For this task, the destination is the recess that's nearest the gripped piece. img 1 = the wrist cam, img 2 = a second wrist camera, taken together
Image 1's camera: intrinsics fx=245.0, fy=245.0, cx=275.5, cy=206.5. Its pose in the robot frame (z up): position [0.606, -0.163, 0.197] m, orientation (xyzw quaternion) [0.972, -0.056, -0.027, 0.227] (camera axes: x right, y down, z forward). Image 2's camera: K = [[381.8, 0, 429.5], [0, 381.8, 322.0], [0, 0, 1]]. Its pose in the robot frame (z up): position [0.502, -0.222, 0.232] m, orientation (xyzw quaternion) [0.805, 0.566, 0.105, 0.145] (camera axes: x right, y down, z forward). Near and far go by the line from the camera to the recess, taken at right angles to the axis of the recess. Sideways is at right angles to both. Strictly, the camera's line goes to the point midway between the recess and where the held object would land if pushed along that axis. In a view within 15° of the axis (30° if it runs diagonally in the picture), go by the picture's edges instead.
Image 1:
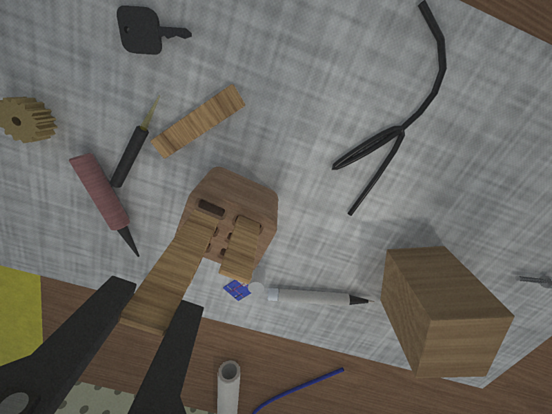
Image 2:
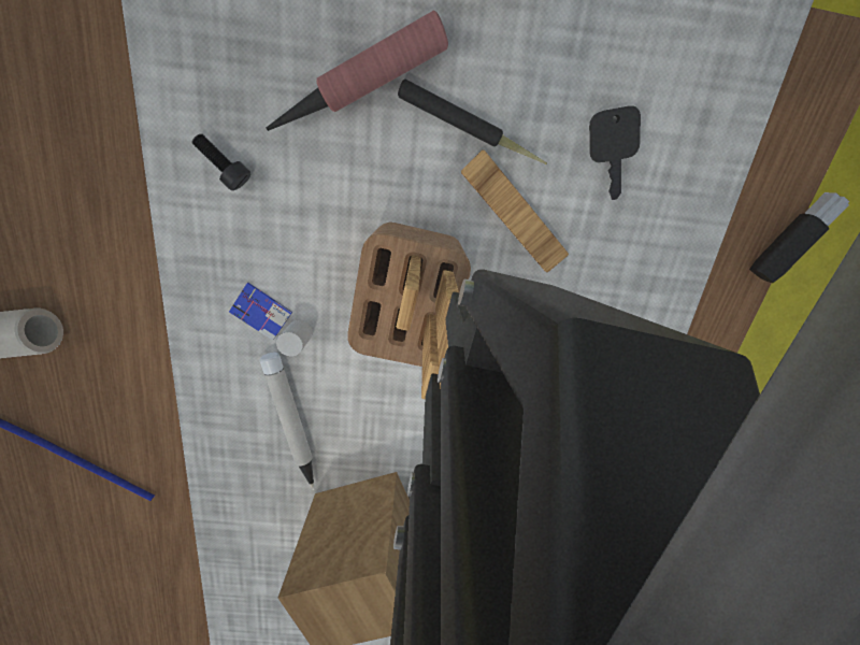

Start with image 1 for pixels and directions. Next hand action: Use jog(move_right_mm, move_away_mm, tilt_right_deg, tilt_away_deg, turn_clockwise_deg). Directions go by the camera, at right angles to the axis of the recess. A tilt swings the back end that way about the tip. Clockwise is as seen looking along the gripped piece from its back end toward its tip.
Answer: jog(0.1, -0.1, 0, 0, 0)
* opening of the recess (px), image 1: (210, 209)
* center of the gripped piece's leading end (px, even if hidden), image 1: (206, 217)
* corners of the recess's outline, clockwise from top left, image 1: (199, 199), (225, 210), (221, 218), (196, 207)
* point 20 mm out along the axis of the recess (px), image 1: (201, 224)
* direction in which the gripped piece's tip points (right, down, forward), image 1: [0.03, -0.44, 0.90]
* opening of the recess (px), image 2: (443, 282)
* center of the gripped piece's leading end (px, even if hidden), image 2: (444, 288)
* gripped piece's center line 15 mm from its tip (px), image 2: (445, 297)
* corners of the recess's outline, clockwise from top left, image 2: (441, 262), (454, 265), (445, 301), (432, 298)
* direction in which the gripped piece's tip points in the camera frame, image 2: [-0.01, -0.35, 0.94]
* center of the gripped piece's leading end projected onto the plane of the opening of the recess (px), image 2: (443, 282)
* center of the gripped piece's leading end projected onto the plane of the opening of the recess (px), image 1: (210, 209)
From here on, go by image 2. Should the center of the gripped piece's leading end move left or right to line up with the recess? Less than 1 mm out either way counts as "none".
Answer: none
